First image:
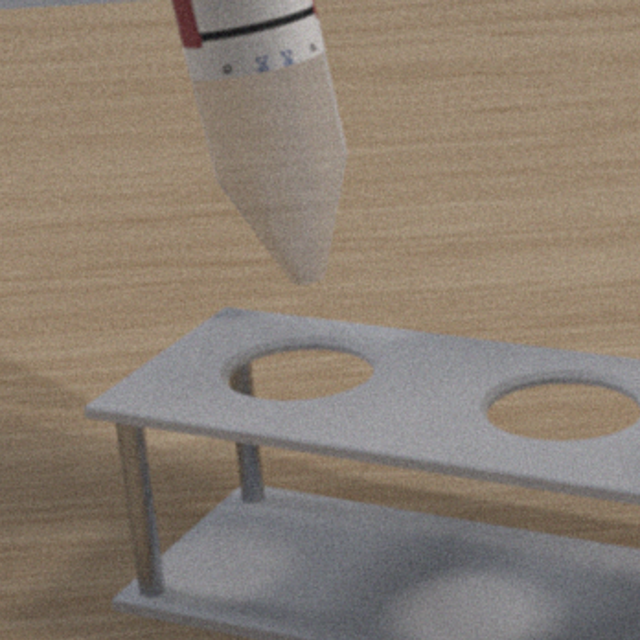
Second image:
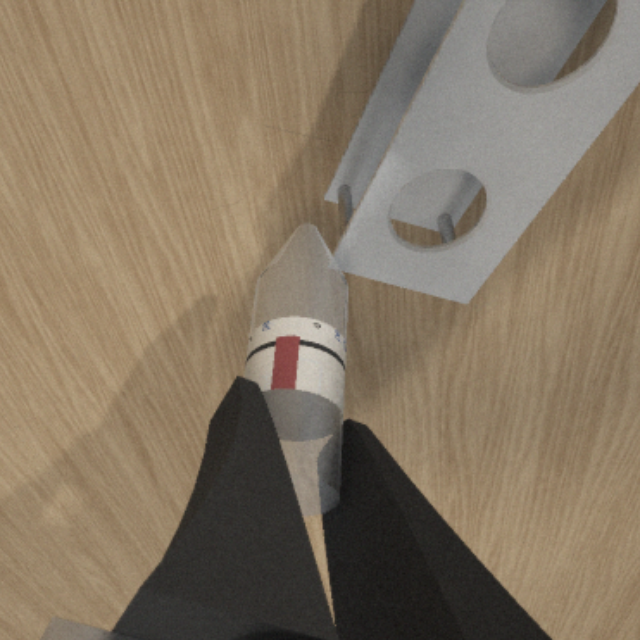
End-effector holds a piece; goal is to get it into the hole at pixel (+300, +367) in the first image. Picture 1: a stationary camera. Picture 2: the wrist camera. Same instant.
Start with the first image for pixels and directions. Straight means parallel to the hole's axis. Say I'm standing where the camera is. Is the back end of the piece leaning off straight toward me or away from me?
Away

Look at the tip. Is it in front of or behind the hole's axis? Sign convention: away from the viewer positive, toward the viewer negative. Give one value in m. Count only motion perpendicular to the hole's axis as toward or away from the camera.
+0.039

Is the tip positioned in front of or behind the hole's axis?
Behind

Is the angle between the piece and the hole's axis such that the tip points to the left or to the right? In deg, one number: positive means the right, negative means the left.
+8
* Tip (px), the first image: (308, 279)
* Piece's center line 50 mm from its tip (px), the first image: (251, 37)
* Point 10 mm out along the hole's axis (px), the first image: (295, 317)
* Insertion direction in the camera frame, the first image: [0.04, 0.90, 0.44]
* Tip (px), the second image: (306, 231)
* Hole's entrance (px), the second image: (438, 212)
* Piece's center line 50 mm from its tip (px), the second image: (295, 362)
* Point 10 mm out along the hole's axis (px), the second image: (443, 232)
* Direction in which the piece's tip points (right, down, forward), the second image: [0.16, -0.86, 0.49]
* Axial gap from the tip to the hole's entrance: 0.003 m
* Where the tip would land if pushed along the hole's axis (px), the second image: (306, 226)
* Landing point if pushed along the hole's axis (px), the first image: (309, 291)
